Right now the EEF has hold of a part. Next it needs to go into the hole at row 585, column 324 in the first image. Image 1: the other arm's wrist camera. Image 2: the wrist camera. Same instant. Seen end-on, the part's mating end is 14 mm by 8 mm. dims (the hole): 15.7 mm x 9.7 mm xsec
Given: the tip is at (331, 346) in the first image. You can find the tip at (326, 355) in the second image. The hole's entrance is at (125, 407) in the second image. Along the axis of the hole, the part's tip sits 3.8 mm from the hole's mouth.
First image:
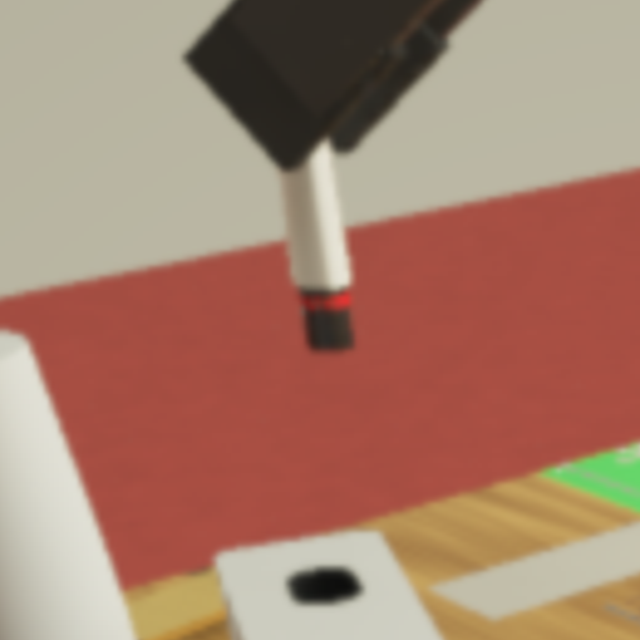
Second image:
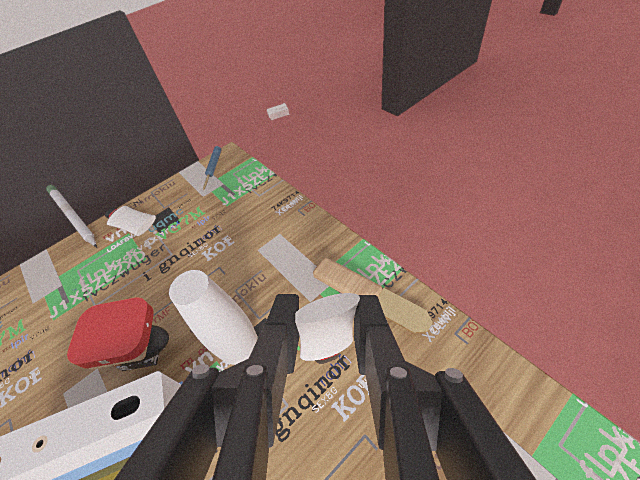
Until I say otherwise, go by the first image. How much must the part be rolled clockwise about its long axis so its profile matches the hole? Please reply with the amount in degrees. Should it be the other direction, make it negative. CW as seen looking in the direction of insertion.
-2

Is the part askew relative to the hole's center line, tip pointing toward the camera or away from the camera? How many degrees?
Toward, 6°

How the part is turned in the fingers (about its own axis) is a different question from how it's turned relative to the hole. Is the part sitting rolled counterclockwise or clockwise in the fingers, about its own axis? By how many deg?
Counterclockwise, 21°

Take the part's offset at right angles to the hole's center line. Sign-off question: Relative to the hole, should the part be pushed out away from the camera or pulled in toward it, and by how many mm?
In toward the camera, 110.7 mm

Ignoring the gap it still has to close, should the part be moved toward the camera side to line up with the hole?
Yes
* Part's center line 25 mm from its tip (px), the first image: (307, 192)
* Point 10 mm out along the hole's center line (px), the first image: (310, 512)
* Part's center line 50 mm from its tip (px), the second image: (327, 313)
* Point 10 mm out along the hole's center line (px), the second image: (114, 403)
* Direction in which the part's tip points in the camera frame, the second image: [0.01, 0.62, 0.78]
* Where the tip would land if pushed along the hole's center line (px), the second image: (327, 357)
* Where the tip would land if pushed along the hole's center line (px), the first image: (334, 368)

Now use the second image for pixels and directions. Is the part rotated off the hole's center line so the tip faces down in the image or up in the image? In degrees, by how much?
Down, 1°
